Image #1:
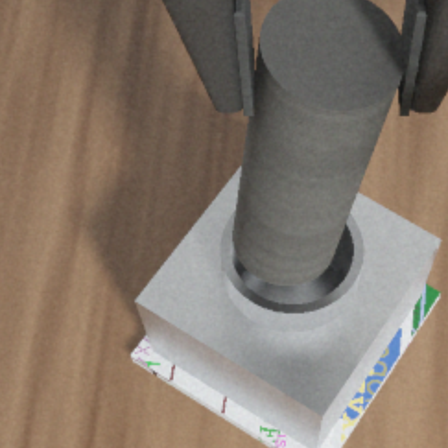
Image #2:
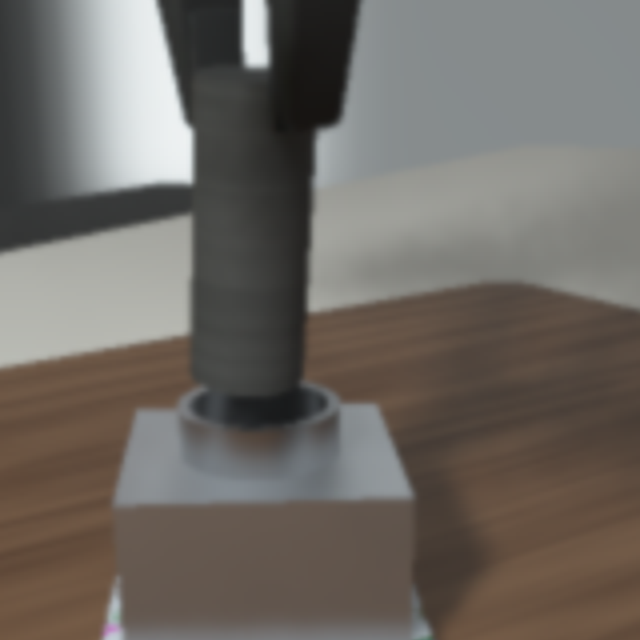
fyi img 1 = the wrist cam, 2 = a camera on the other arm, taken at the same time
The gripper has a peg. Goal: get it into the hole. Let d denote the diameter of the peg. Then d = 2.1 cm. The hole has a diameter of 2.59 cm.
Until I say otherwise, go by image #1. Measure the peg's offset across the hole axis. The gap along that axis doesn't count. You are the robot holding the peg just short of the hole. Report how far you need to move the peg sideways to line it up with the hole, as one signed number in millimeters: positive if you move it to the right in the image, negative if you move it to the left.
+2 mm
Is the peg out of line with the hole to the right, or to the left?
left
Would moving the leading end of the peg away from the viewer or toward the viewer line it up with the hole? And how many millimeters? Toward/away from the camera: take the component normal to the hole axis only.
Away, 1 mm
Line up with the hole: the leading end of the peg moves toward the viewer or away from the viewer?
Away
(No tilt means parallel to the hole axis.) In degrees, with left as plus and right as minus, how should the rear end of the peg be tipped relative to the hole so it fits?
+7°
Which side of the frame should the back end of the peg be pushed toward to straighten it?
Left
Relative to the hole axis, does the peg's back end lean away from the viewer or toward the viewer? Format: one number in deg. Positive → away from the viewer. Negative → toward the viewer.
0
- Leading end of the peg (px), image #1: (284, 239)
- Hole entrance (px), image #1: (292, 248)
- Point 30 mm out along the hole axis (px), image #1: (296, 161)
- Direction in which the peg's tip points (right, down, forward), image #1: [-0.15, 0.29, 0.94]
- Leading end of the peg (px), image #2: (247, 372)
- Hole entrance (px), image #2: (258, 402)
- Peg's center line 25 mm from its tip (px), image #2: (251, 241)
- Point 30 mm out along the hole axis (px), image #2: (254, 242)
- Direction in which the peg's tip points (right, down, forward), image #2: [-0.01, 0.92, 0.38]
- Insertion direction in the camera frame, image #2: [0.04, 0.96, 0.28]
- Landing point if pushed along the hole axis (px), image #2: (247, 401)
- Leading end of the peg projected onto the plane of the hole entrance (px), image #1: (283, 253)
